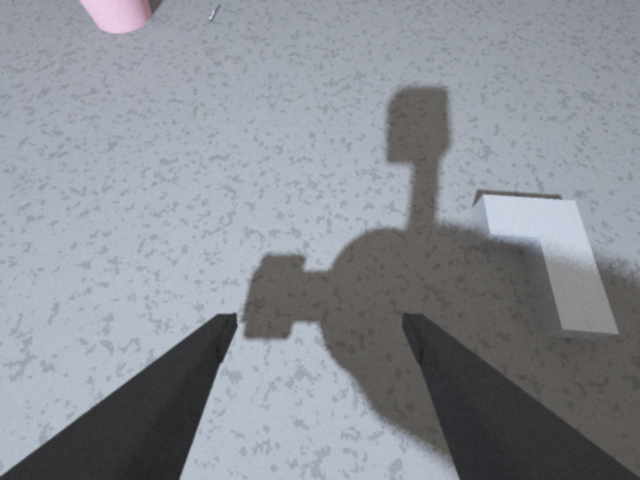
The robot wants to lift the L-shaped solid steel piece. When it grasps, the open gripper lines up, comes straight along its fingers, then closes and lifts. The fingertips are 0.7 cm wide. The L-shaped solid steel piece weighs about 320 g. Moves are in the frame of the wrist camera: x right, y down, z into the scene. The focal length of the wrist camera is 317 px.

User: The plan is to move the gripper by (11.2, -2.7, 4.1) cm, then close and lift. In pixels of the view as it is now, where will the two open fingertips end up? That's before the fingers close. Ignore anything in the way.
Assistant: (460, 251) and (585, 251)

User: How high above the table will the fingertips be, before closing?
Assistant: 0.8 cm

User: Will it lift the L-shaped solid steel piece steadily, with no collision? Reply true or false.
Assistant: true
